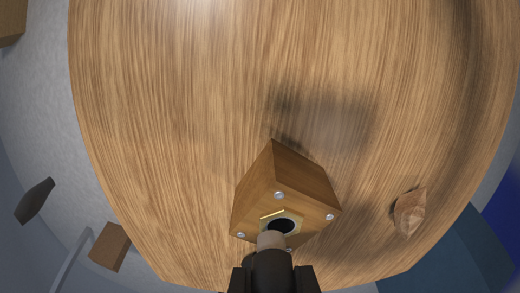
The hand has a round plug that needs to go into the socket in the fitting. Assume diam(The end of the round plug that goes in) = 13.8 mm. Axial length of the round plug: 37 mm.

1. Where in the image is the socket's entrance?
(281, 226)
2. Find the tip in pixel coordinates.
(270, 234)
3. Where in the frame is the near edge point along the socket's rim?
(280, 218)
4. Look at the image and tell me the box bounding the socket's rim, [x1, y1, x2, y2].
[267, 218, 294, 234]
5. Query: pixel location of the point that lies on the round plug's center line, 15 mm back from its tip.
(272, 261)
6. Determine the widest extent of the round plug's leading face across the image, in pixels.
19 px
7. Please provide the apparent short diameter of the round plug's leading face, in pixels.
11 px
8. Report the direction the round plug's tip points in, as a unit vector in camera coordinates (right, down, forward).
[0.01, -0.48, 0.87]
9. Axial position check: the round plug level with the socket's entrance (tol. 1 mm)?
No
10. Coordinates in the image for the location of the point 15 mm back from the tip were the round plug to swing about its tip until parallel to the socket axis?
(272, 261)
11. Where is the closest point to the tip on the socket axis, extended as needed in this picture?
(281, 233)
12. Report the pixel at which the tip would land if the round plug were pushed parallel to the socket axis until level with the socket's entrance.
(270, 228)
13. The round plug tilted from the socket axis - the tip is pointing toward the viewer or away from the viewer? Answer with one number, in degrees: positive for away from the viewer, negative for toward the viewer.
0
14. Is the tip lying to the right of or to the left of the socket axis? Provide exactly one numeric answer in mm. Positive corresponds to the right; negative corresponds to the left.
-5.4
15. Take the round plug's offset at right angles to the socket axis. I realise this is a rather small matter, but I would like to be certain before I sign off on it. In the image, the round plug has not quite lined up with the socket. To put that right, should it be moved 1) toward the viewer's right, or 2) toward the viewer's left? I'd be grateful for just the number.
1
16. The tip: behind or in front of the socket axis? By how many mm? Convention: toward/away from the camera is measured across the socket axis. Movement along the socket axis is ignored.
Behind, 1.0 mm
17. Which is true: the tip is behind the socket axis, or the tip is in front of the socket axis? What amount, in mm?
Behind, 1.0 mm
